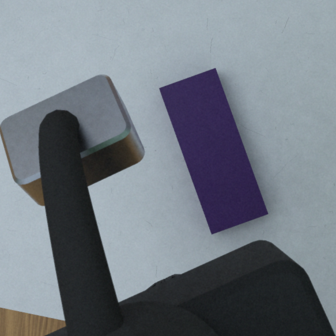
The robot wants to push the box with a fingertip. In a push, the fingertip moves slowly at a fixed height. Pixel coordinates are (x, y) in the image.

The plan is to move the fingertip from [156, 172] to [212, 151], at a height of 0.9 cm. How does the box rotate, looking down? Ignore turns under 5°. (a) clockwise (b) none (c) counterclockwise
b
